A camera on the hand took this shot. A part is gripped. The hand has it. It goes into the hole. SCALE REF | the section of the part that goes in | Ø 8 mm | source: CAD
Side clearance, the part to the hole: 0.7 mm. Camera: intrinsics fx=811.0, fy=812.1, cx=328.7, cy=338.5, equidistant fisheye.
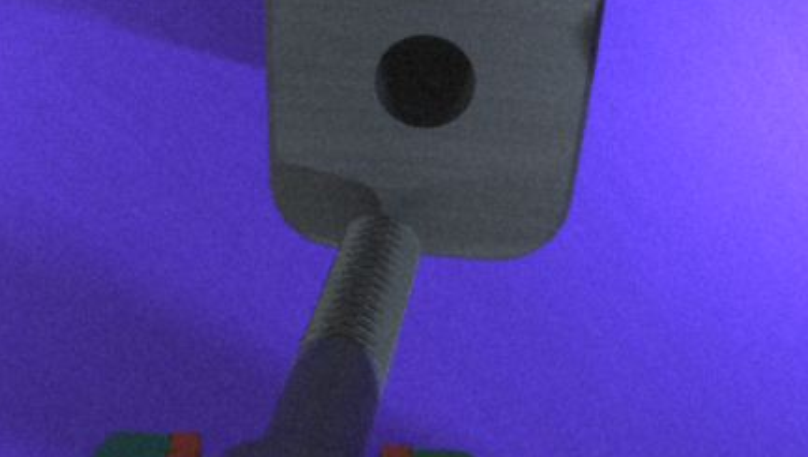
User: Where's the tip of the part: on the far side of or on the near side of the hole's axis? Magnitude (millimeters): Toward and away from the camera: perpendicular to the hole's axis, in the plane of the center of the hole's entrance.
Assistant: 15.9 mm to the far side

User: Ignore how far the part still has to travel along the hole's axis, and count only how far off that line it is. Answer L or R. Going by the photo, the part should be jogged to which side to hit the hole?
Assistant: R

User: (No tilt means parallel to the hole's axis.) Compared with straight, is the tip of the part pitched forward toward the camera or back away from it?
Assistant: The tip is pitched forward toward the camera.

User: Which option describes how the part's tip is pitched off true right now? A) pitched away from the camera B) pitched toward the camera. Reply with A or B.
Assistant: B
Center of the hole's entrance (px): [425, 82]
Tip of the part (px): [382, 244]
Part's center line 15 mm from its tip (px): [347, 348]
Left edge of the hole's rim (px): [374, 78]
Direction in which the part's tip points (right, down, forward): [0.25, -0.67, 0.70]
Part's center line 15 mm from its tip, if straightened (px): [371, 340]
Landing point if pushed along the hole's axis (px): [384, 225]
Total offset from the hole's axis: 16.1 mm
